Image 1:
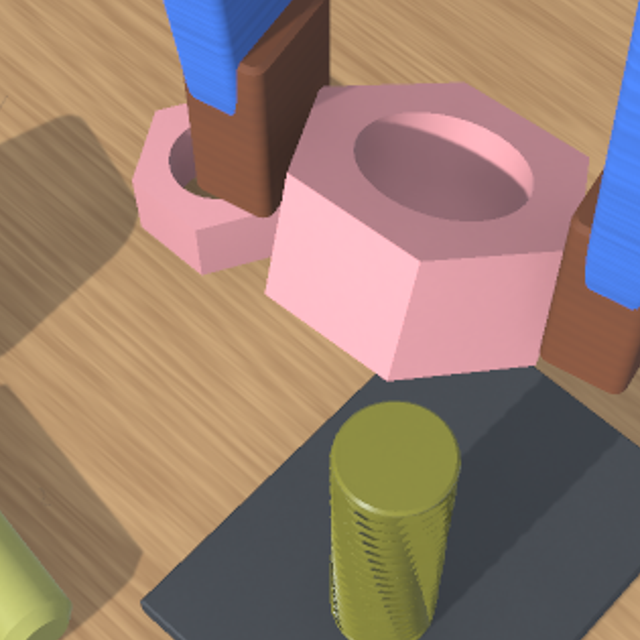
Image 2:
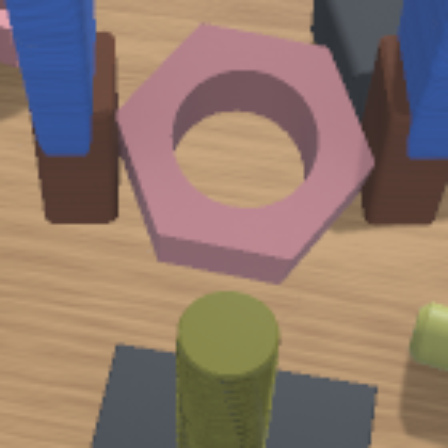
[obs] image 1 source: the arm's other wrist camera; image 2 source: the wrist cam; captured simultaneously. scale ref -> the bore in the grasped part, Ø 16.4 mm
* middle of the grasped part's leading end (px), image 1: (411,284)
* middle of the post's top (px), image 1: (396,455)
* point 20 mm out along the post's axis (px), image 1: (403,373)
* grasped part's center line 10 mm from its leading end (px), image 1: (435,198)
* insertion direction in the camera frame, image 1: [0.00, 0.41, 0.91]
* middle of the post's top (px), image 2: (228,332)
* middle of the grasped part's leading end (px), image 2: (237,173)
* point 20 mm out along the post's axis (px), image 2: (233,256)
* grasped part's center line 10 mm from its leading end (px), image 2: (243,147)
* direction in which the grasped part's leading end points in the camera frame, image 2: [0.00, 0.12, 0.99]
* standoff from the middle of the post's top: 3.76 cm
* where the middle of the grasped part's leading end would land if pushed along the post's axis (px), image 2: (228,331)
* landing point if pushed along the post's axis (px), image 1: (395,456)

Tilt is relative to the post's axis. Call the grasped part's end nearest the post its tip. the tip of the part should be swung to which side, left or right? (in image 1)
right

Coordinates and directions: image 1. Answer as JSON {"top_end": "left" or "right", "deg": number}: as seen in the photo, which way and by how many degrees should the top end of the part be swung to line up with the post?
{"top_end": "left", "deg": 8}

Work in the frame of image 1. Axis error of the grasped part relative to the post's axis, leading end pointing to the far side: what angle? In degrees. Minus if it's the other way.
-20

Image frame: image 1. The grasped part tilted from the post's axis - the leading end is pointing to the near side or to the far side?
near side

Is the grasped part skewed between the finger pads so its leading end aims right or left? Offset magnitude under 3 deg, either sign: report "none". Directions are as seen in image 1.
none
